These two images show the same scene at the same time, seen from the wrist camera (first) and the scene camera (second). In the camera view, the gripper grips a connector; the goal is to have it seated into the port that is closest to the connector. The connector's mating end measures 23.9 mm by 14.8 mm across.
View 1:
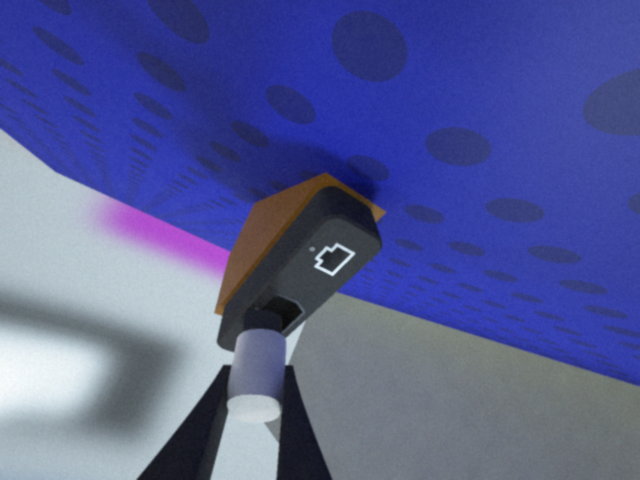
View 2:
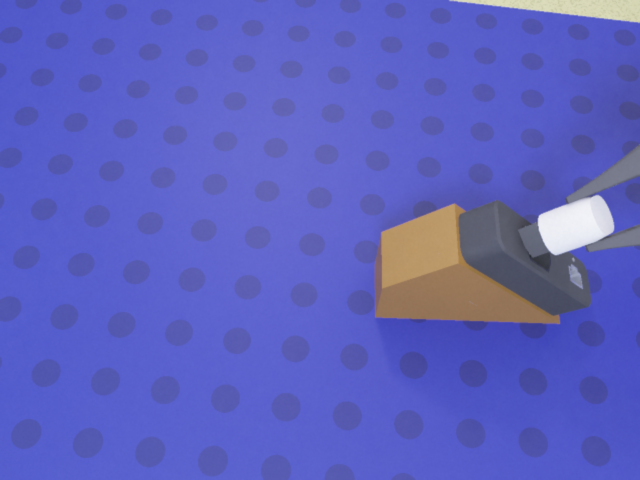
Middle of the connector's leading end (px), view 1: (265, 326)
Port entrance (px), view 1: (278, 316)
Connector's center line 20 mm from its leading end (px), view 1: (259, 369)
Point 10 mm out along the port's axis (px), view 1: (277, 336)
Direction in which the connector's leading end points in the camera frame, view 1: [-0.03, -0.63, 0.77]
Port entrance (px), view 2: (537, 250)
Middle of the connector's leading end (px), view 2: (532, 240)
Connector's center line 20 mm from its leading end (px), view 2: (571, 226)
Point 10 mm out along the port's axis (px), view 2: (556, 244)
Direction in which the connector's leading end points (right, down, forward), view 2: [-0.71, 0.33, 0.62]
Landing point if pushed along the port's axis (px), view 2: (529, 241)
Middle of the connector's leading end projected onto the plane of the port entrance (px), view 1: (265, 323)
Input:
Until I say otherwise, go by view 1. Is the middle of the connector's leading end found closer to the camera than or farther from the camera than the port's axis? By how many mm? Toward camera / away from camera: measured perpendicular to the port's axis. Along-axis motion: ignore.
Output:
5.3 mm farther
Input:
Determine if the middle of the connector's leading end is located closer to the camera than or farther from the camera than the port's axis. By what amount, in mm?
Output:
5.3 mm farther
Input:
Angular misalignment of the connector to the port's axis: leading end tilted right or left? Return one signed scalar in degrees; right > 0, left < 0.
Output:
2
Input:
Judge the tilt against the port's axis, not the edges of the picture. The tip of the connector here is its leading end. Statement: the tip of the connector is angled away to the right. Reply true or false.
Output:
true
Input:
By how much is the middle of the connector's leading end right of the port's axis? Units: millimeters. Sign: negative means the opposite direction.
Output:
-5.4
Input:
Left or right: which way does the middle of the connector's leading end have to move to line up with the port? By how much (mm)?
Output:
5.4 mm right
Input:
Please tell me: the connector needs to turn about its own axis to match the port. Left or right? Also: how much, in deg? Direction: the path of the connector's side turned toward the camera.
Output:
32 degrees right
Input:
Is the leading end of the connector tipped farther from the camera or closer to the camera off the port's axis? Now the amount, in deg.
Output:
1 degree closer
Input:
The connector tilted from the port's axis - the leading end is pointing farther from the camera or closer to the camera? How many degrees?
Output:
1 degree closer
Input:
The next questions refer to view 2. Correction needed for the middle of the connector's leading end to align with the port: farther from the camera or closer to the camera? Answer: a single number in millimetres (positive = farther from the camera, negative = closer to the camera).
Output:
5.2
